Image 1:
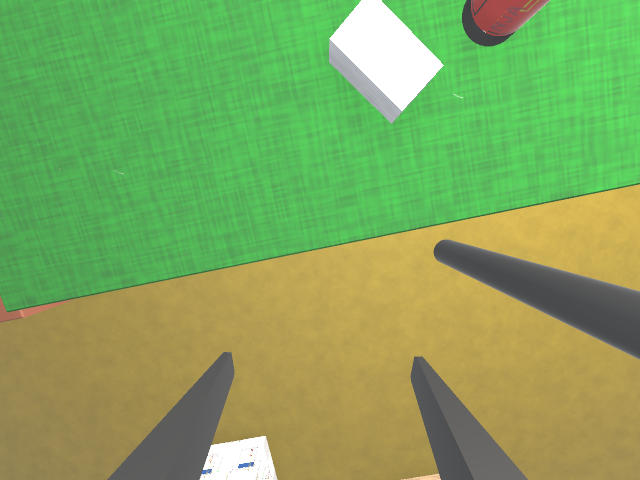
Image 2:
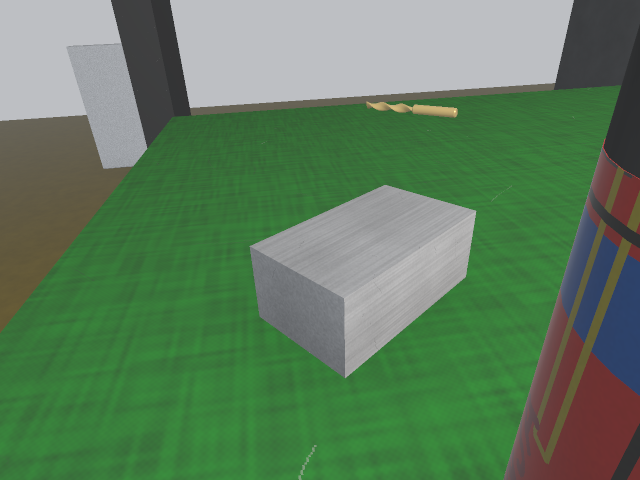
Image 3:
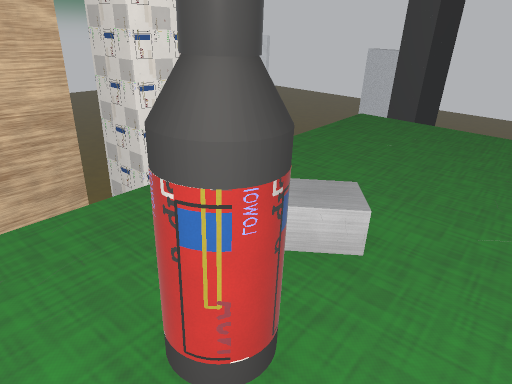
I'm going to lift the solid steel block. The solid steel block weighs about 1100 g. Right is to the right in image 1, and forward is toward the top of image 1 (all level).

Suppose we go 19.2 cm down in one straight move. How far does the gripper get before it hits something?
About 18.5 cm
